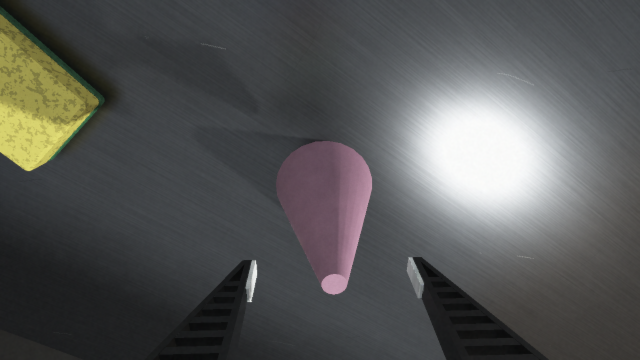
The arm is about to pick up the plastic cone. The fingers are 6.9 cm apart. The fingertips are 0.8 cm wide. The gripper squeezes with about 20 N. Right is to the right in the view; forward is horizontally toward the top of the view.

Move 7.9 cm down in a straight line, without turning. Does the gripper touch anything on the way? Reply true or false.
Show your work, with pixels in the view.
Path of the gripper's tip: [332, 265] to [324, 189]
Height above the table: 11.4 cm to 3.5 cm
After 7.3 cm, the body of the gripper hits the plastic cone at [335, 273].
Answer: true
